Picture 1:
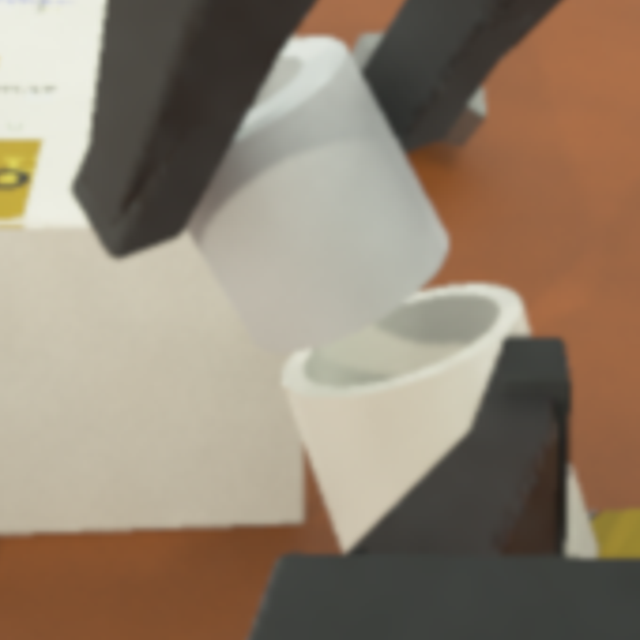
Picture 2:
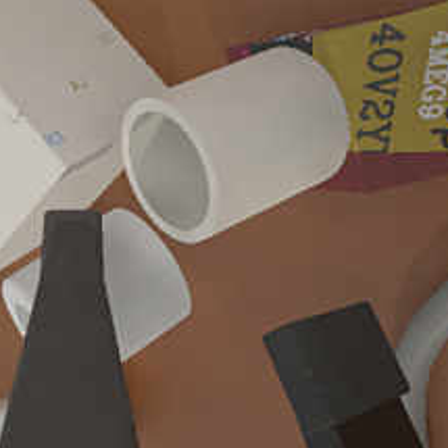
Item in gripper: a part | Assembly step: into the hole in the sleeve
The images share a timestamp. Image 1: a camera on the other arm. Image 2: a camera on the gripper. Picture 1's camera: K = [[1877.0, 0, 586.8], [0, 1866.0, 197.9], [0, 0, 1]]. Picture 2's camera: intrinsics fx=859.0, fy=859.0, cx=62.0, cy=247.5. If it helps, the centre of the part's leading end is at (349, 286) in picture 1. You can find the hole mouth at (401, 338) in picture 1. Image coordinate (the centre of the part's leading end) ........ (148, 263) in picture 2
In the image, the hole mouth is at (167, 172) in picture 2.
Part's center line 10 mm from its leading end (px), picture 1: (300, 199)
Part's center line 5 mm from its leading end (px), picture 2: (123, 280)
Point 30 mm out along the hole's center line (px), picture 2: (12, 239)
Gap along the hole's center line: 11 mm
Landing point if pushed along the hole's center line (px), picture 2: (200, 238)
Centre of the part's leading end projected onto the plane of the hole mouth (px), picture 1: (384, 387)

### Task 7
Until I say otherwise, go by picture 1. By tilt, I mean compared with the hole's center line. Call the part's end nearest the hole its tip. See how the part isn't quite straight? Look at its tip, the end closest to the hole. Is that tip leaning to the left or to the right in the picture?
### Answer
Right

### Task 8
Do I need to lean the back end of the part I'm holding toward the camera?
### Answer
No.

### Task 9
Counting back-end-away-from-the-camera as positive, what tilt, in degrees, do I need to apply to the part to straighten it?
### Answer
5 degrees

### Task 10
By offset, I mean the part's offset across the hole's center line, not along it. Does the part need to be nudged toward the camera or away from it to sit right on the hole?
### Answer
Away from it
